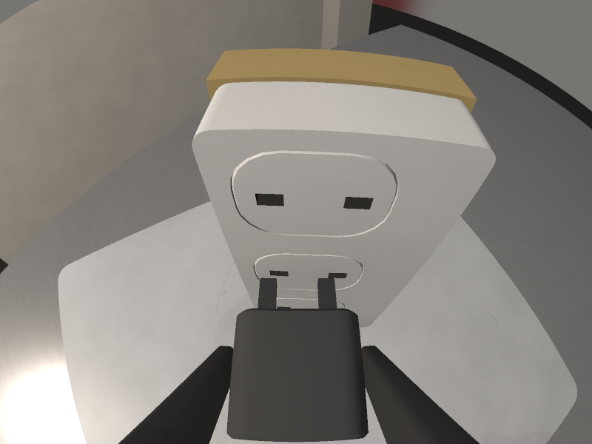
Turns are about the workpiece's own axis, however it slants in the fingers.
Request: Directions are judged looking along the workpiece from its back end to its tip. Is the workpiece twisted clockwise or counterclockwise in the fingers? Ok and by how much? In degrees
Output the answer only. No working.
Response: 0 degrees
